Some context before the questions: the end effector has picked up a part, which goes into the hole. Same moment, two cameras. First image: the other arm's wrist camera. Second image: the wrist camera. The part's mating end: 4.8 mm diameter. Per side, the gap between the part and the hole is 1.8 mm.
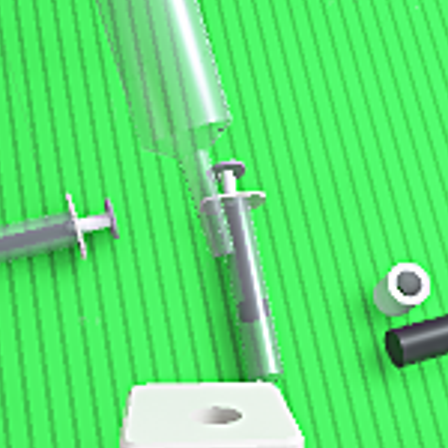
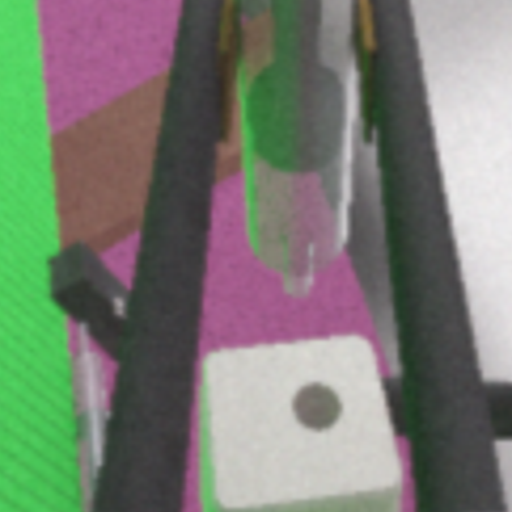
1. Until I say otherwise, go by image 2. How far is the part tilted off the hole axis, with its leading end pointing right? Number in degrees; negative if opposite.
1

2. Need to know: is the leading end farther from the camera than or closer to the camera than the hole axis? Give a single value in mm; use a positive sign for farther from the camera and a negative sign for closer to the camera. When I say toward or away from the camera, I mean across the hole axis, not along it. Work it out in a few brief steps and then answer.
Image 2: leading end at [297, 286], hole at [317, 406]
Image 1: leading end at [222, 254], hole at [215, 415]
Let g be the gap along the axis, d the offset away from image 2's camera, and s the offset to the right in image 2
s ≈ -4.3 mm
In image 2 it looks 15.5 mm out along the axis: 0.59 g + 0.8 d + 0.01 s = 15.5
In image 1 it looks 25.1 mm out along the axis: 0.94 g - 0.05 d - 0.34 s = 25.1
Solving: g = 25.2 mm, d = 0.8 mm
Answer: 0.8

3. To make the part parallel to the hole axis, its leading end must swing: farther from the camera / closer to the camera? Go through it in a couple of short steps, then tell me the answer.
If it were straight, the part would be seen about 41° from end-on
It's seen about 24° from end-on
Its rear end leans 41 - 24 = 17° closer to the camera, so its leading end points farther from the camera
Answer: closer

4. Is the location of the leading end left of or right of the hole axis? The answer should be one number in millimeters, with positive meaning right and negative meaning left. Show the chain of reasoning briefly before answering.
Leading end at [297, 286], hole at [317, 406]
Gap along the axis ≈ 25.2 mm
Pushed straight in, it lands at [291, 399]
Its miss has a component of 25.8 px left
Scale that way ≈ 6.02 px/mm
Offset = 25.8 / 6.02 = 4.3 mm
Answer: -4.3
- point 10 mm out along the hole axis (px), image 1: [215, 354]
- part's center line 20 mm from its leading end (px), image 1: [185, 129]
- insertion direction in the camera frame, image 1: [0.01, 0.97, 0.22]
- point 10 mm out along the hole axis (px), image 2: [320, 362]
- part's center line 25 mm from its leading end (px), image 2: [297, 204]
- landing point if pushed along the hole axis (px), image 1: [223, 406]

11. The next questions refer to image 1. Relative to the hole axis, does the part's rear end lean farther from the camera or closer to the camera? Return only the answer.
farther

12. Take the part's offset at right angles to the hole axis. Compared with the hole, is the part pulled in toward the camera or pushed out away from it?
Pushed out

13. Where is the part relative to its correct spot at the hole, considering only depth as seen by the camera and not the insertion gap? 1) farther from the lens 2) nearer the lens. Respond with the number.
1
